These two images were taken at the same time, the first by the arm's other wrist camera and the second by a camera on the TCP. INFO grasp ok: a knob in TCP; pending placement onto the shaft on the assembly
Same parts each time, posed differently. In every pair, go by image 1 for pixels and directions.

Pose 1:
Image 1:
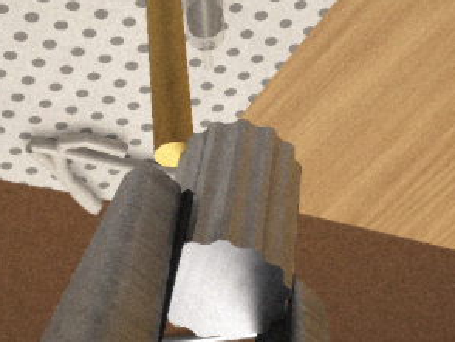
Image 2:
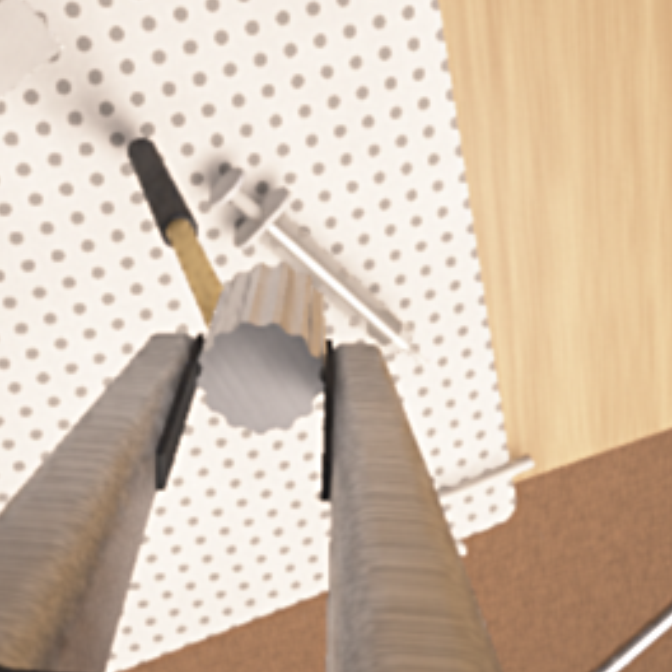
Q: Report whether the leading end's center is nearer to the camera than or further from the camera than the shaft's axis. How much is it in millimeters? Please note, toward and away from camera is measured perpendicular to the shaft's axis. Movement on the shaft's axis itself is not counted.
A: 1.2 mm nearer

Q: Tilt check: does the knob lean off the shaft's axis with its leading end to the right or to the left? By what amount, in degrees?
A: 12° right

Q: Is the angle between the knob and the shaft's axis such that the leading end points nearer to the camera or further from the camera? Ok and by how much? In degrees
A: 14° further

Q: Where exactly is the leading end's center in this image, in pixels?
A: (240, 167)

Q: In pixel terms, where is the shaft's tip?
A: (175, 154)

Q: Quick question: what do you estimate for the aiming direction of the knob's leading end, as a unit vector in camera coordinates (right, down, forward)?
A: [0.05, -0.51, 0.86]

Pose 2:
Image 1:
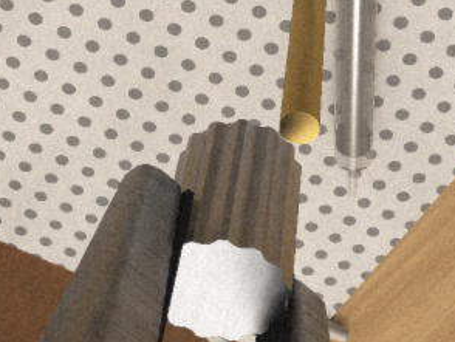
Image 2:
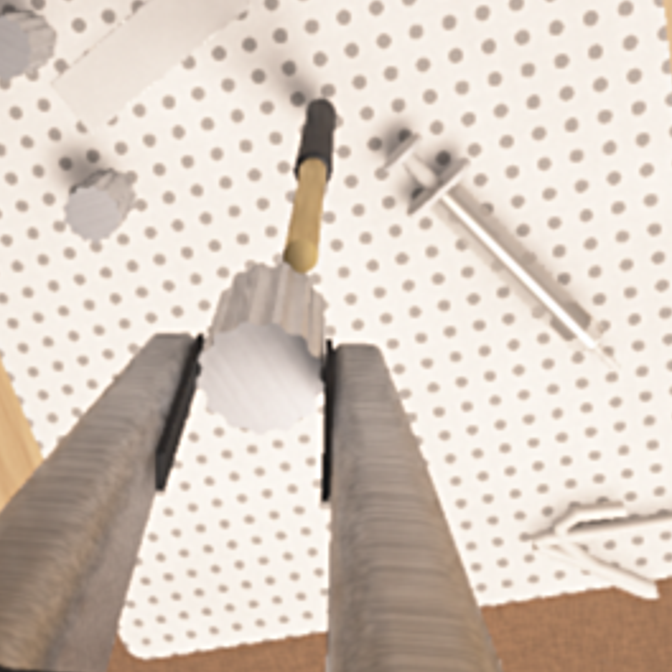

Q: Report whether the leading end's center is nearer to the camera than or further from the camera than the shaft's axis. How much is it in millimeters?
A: 2.9 mm further

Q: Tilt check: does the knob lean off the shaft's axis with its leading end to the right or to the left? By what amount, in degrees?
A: 0°

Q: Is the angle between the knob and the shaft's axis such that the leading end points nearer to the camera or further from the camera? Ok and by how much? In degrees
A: 1° nearer

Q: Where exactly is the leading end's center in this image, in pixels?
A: (240, 167)

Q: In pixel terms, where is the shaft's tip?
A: (299, 128)

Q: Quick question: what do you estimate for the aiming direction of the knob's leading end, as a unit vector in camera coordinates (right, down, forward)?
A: [0.05, -0.51, 0.86]
